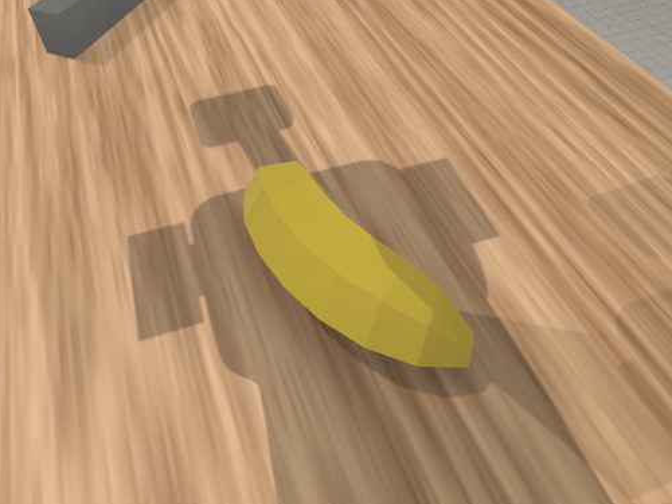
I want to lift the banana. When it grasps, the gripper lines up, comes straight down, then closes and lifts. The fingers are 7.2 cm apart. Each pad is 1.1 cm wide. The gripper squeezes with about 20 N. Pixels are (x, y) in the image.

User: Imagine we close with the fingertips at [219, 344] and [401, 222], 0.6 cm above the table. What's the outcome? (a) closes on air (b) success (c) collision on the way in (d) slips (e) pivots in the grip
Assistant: b
